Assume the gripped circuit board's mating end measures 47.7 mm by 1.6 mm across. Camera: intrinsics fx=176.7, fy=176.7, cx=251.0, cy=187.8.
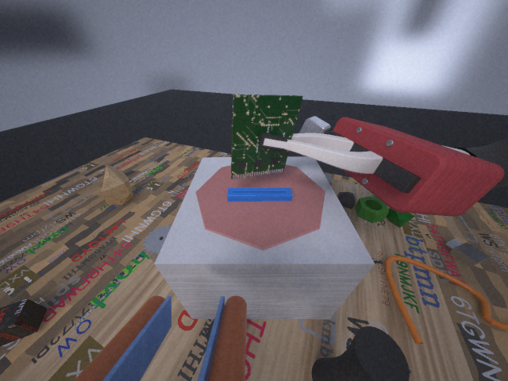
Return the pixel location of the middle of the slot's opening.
[259, 191]

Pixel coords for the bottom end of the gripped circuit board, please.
[258, 175]

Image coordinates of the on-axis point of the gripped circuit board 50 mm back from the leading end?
[267, 114]

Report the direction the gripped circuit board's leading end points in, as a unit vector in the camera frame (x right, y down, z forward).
[-0.09, 0.76, 0.64]

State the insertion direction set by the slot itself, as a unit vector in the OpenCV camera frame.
[0.01, 0.78, 0.62]

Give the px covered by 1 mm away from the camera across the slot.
0.7

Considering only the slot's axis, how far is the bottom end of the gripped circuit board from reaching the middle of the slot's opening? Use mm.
16 mm

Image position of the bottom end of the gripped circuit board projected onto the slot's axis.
[259, 176]

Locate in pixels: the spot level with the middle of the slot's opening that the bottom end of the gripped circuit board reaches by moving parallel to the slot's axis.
[258, 189]

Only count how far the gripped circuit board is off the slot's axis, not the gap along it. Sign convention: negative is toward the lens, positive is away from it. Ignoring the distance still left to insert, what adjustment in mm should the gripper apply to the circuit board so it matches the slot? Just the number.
-2

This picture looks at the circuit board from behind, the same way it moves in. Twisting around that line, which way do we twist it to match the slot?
Clockwise.

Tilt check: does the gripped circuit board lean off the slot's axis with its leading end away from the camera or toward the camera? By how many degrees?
Away, 1°

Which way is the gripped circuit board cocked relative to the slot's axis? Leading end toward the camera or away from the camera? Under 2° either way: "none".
none

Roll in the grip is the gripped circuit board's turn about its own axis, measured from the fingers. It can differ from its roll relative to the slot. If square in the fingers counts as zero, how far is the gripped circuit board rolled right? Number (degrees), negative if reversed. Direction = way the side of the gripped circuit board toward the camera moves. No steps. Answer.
+11

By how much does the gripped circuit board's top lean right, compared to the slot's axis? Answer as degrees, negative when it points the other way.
+6

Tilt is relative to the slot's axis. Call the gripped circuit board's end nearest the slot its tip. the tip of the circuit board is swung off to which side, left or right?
left
